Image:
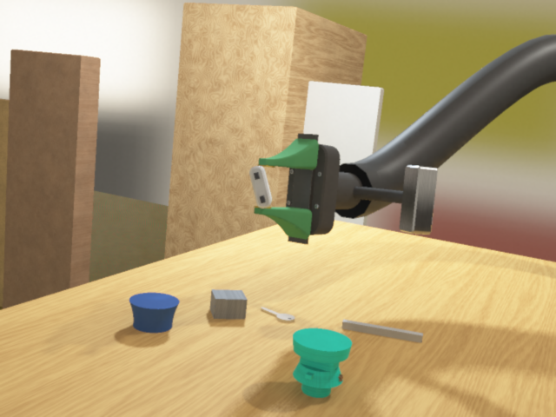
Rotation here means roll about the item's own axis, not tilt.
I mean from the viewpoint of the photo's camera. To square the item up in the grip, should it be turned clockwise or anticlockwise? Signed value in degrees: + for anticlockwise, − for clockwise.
-19.1
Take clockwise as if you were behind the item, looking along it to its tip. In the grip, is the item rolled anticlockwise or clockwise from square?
clockwise
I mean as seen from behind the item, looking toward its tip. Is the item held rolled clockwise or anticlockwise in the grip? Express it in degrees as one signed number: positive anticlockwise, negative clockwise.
-19.1
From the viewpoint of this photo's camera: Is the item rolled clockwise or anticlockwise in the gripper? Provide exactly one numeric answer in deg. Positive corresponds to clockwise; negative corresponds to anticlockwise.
-19.1
